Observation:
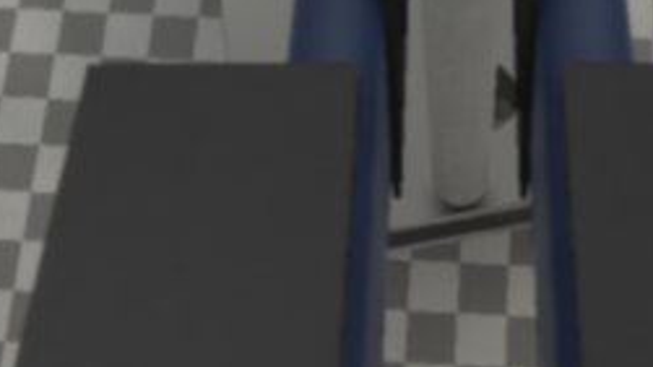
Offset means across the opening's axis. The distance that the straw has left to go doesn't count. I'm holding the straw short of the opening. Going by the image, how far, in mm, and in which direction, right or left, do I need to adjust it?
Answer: 3.0 mm, right
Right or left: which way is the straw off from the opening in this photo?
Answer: It's off to the left.
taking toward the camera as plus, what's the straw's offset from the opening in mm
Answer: +14.1 mm
